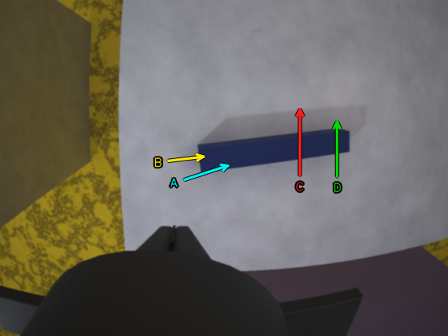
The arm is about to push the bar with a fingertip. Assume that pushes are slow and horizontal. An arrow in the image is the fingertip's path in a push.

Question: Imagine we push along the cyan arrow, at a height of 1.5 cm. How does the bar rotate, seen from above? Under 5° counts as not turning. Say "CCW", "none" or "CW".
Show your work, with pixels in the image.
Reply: The push goes from (184, 179) to (227, 165).
In the image, it goes mostly right.
The center of mass is at (277, 148).
The push's line passes through the center of mass.
Pushing right, through the center of mass, slides it with almost no turn.
Answer: none
